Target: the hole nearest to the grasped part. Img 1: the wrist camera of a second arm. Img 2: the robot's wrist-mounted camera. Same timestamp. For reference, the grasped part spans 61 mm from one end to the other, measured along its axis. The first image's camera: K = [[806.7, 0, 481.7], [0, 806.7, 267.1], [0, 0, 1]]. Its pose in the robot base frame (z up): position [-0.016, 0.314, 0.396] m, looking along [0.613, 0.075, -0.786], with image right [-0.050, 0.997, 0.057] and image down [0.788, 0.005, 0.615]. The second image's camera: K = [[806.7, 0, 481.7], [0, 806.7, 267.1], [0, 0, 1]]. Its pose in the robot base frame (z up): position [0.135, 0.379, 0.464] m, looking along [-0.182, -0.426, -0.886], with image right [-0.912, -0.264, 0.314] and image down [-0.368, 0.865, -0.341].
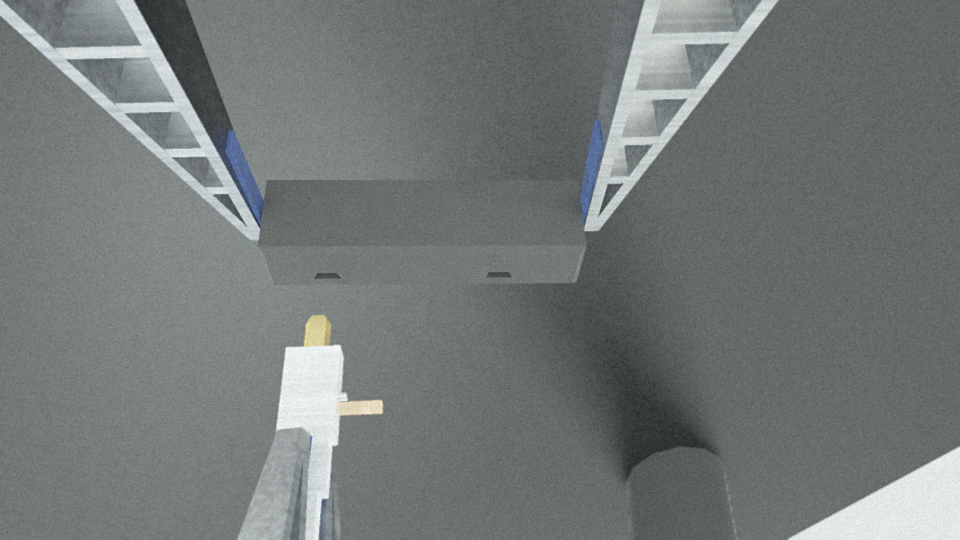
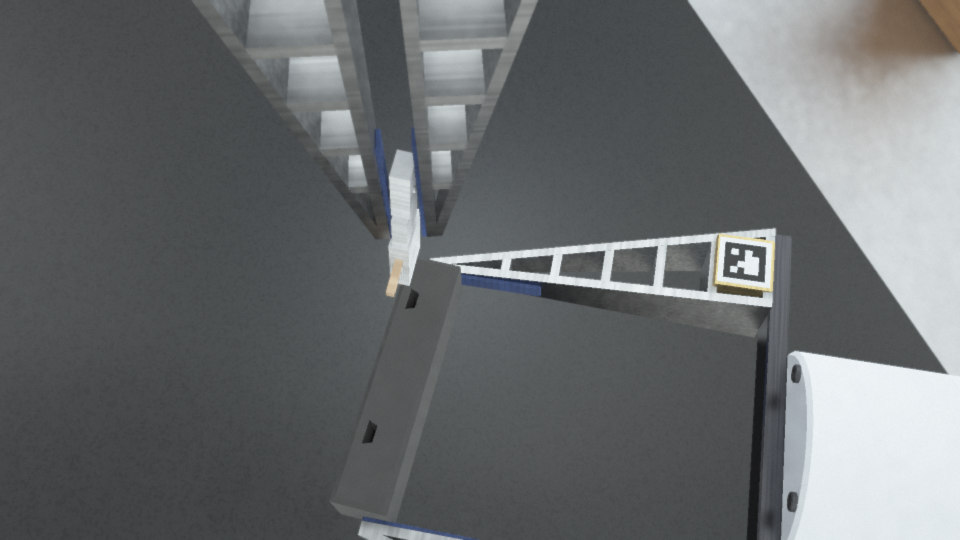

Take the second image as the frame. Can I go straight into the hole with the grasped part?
No. Swing the grasped part's rear end 4.3 deg left and 2.6 deg away from the camera, pivoting on its tip. Turn it 2.7 deg clockwise, as seen from its rear end. Shift the grasped part 1 mm right and 2 mm towards the camera. Then push it straight in.
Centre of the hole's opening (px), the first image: (327, 276)
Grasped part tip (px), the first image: (318, 316)
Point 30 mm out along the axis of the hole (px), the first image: (318, 391)
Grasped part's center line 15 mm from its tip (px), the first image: (313, 372)
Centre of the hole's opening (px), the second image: (412, 299)
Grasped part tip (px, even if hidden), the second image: (405, 278)
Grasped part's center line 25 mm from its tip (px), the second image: (404, 239)
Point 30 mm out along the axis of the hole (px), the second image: (403, 253)
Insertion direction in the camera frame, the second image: [0.00, 0.44, 0.90]
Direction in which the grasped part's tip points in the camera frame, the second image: [-0.08, 0.42, 0.91]
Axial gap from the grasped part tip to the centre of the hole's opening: 10 mm
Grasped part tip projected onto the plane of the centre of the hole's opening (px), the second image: (408, 293)
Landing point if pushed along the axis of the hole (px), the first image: (321, 280)
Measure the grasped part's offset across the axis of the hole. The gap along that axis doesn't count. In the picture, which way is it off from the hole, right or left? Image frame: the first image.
left
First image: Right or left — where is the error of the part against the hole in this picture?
Left
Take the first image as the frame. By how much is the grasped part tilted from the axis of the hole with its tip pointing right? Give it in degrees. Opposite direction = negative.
0.4
